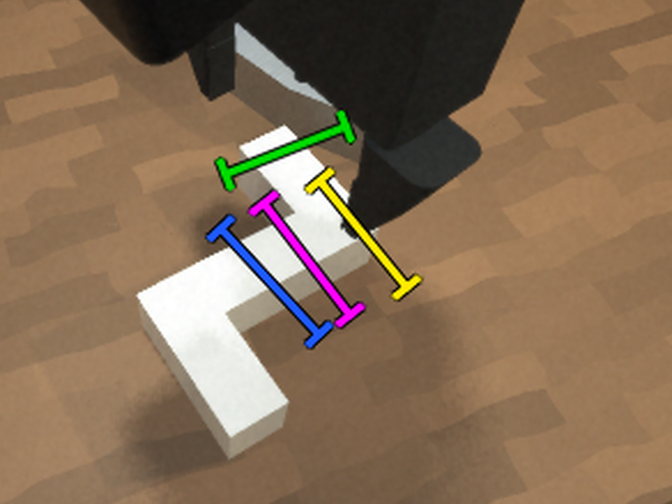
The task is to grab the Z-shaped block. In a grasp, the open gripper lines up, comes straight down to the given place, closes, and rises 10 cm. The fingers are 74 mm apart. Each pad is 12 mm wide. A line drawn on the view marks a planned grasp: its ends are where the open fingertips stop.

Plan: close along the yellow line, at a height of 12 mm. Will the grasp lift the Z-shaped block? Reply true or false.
false
